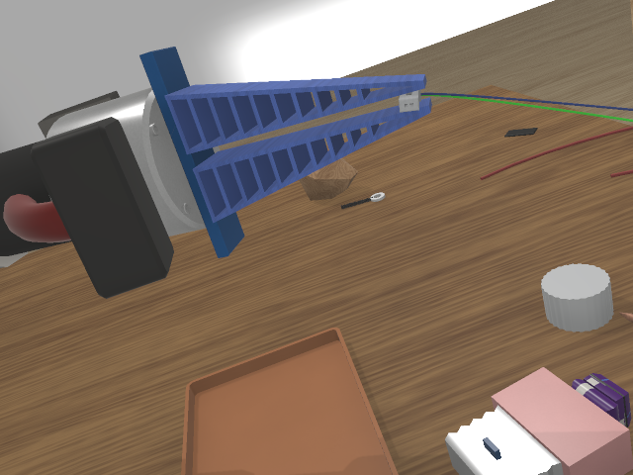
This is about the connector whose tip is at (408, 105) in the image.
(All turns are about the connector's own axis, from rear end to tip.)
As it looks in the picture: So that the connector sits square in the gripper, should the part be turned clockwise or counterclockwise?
counterclockwise

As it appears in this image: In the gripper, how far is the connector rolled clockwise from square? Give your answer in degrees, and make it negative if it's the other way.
8
